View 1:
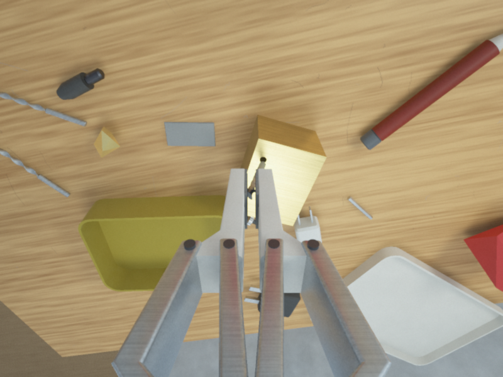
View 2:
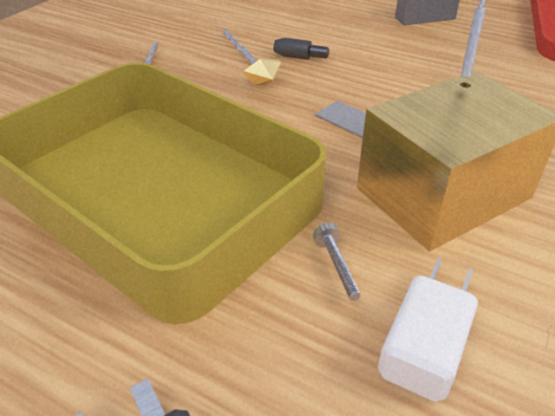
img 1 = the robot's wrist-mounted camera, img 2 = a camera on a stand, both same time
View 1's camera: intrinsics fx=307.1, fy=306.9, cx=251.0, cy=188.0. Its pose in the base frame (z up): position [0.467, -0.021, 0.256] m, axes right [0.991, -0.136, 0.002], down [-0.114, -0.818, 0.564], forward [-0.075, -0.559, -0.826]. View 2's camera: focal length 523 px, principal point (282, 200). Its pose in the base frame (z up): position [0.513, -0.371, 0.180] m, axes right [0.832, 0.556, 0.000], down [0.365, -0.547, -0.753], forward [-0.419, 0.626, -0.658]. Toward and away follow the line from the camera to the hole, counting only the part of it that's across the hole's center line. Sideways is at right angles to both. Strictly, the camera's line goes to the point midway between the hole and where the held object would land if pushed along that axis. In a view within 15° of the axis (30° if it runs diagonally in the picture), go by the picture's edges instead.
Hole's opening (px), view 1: (263, 159)
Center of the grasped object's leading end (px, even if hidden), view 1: (262, 164)
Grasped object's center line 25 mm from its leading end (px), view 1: (258, 173)
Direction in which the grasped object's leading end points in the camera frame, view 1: [0.13, -0.31, 0.94]
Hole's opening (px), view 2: (465, 85)
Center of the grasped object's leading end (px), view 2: (465, 77)
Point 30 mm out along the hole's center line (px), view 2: (480, 24)
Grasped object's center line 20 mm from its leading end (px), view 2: (474, 33)
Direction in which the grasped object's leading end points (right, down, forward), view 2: [-0.08, 0.91, 0.40]
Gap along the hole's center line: 4.6 mm
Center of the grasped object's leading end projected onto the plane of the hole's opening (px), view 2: (463, 85)
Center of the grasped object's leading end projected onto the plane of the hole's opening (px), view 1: (262, 161)
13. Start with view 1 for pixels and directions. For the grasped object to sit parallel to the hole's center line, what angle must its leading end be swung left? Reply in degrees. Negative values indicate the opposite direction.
6.5
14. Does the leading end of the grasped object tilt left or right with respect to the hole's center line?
Right
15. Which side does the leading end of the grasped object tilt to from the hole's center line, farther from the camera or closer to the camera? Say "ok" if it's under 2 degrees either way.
Farther
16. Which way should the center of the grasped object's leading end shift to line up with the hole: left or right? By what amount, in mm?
0.6 mm right
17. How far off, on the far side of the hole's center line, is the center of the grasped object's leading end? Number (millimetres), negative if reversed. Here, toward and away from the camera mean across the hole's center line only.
1.2
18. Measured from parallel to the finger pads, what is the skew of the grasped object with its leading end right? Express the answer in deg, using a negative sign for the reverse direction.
7.6
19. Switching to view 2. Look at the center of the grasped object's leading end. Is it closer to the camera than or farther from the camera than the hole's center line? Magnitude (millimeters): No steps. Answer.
1.0 mm closer
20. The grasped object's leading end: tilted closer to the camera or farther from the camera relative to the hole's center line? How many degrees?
17.7 degrees closer
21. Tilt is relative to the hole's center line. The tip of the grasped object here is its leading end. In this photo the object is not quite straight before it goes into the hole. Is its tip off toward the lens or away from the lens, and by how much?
Toward the lens, 17.7°
